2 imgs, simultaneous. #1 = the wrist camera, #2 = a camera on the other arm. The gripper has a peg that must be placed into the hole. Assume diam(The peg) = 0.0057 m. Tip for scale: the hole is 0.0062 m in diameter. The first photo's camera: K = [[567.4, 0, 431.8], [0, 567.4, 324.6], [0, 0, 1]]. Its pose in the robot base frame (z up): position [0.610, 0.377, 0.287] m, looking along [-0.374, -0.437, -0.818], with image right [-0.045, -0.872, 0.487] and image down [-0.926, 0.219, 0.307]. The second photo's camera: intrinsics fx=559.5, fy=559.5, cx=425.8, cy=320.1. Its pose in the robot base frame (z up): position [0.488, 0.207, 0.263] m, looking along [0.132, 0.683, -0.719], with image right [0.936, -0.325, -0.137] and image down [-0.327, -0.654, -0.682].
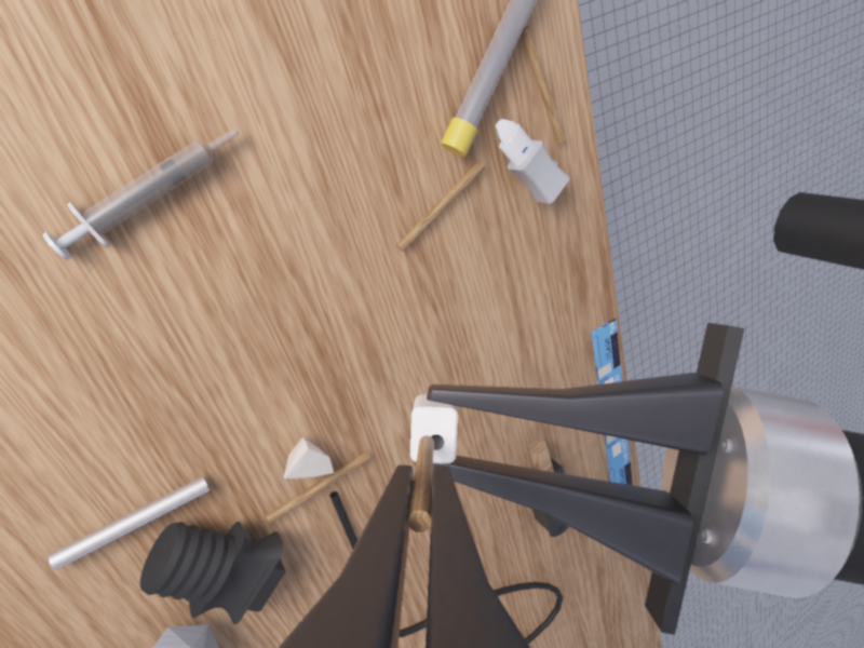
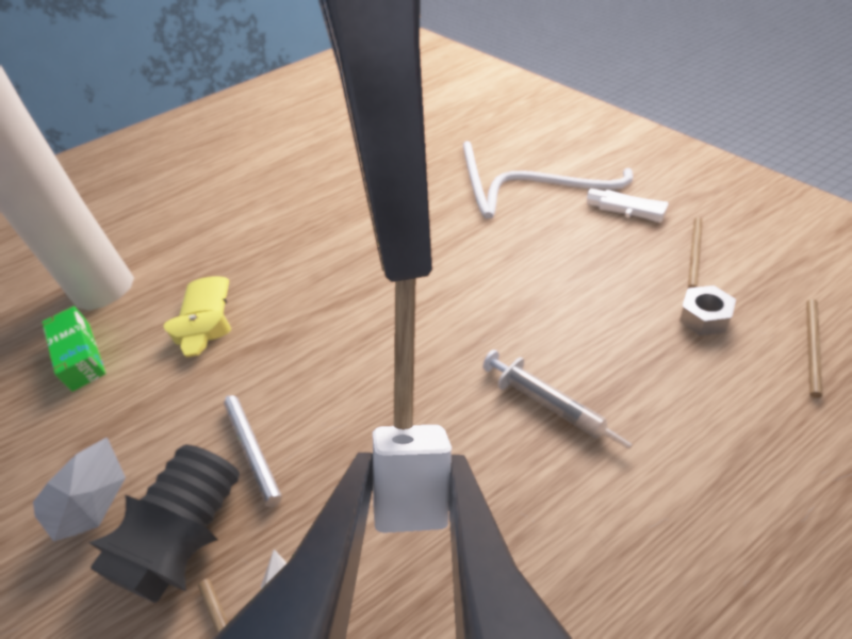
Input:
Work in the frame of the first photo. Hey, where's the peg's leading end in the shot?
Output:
(426, 442)

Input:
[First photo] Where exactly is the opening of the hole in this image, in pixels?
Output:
(436, 442)

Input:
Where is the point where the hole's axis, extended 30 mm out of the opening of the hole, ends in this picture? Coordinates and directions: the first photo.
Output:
(435, 468)

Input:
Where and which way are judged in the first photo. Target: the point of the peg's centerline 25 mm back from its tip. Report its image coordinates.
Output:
(424, 464)

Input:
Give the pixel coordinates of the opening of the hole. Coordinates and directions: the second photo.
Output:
(403, 439)

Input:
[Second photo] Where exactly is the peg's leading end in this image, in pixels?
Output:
(403, 425)

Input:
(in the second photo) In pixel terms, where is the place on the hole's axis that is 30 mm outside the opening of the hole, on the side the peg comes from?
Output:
(404, 334)

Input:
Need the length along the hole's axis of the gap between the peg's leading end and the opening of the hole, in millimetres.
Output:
2.5

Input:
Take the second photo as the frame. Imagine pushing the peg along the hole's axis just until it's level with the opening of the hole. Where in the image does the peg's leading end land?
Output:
(403, 433)

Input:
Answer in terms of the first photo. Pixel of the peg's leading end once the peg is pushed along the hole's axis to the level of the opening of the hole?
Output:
(426, 440)

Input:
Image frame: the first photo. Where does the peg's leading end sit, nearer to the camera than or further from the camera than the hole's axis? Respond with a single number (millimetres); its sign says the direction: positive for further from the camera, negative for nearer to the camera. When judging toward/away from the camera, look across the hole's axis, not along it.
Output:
-0.3

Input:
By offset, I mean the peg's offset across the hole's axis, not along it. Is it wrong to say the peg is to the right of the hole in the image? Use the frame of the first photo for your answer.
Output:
Yes

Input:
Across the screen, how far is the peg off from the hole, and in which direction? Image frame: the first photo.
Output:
3.6 mm to the left

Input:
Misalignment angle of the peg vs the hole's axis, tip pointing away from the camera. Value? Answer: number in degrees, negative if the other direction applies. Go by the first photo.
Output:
0
